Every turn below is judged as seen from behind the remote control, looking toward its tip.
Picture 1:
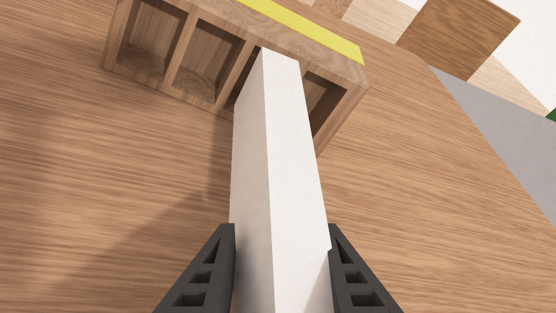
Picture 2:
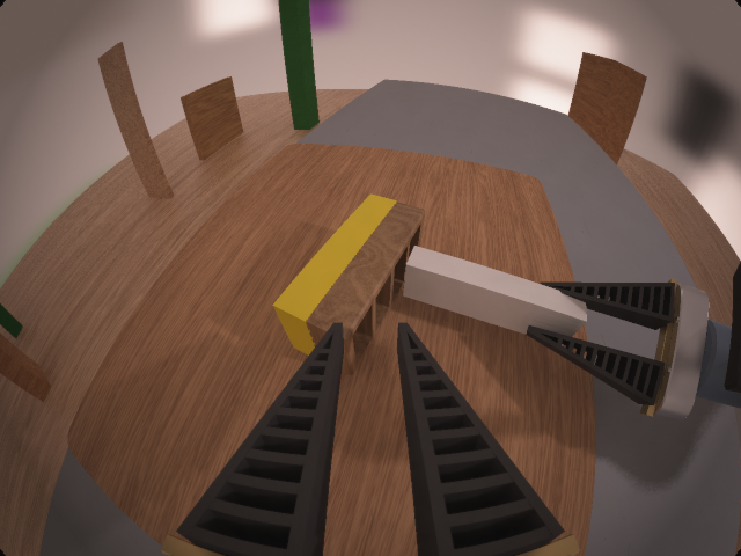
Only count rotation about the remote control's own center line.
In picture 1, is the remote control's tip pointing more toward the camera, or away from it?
Away
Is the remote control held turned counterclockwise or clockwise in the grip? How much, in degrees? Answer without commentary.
25.1° clockwise
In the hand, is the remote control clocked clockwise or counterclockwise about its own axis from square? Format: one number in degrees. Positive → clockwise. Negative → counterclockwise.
25.1
